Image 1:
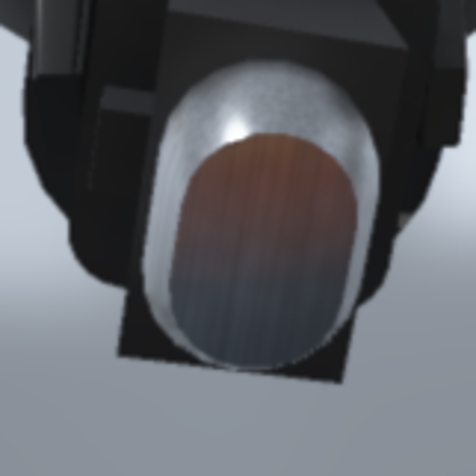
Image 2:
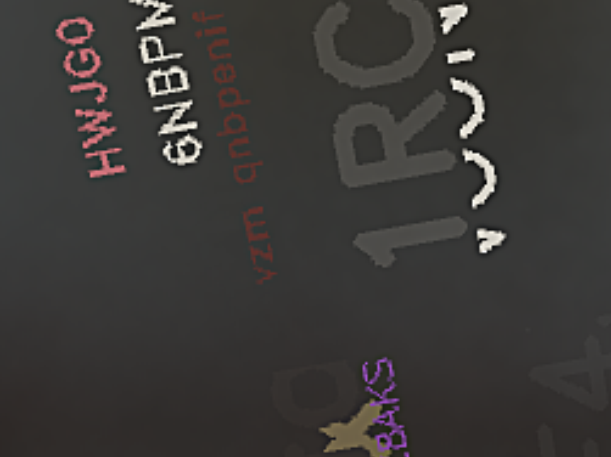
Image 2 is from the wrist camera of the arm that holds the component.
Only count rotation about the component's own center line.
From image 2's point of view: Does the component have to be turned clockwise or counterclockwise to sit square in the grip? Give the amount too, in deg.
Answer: 10° clockwise
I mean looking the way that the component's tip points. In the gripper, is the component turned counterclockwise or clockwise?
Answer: Counterclockwise
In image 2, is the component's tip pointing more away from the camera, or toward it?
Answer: Away
